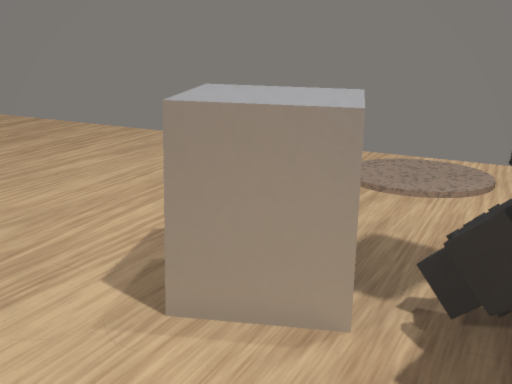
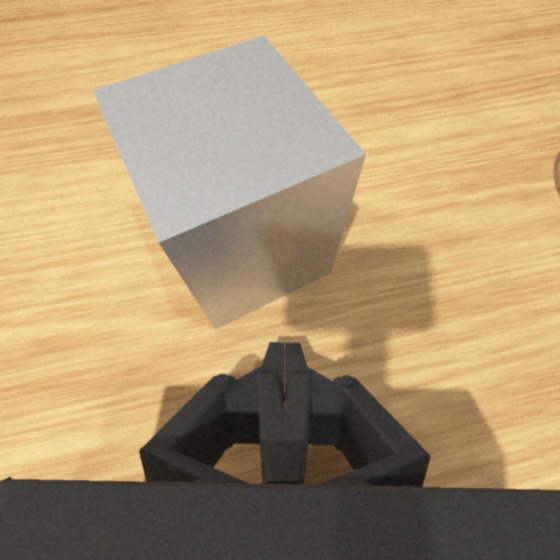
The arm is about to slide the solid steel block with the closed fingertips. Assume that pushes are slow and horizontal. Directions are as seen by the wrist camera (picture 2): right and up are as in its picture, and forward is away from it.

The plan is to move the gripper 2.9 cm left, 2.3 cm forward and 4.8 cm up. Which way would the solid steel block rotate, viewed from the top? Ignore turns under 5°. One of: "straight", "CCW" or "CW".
CW

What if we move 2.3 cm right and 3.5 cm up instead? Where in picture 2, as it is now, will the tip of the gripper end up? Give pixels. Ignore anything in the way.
[340, 278]
